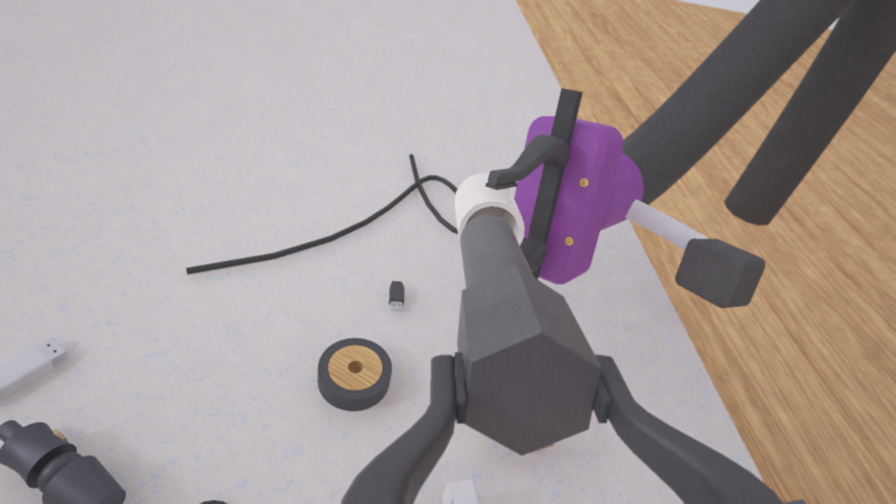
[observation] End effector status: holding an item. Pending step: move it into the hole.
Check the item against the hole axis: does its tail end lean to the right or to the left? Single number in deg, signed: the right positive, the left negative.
1

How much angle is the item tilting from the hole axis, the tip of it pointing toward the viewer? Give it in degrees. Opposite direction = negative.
-4

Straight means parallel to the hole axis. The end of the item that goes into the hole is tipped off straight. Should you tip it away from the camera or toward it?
toward

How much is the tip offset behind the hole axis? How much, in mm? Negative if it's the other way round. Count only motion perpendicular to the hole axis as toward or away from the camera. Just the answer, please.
-1.0

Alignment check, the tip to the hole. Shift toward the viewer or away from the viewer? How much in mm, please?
Away, 1.0 mm

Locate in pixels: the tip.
(487, 240)

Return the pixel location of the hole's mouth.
(491, 231)

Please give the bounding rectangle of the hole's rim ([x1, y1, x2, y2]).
[464, 206, 518, 256]

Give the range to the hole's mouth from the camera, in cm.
23.7 cm

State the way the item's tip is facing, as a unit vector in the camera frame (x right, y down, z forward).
[-0.02, -0.35, 0.94]

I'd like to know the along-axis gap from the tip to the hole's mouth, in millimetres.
10.7 mm

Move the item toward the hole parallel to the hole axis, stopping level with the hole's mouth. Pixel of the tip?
(485, 231)

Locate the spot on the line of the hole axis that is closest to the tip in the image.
(493, 241)
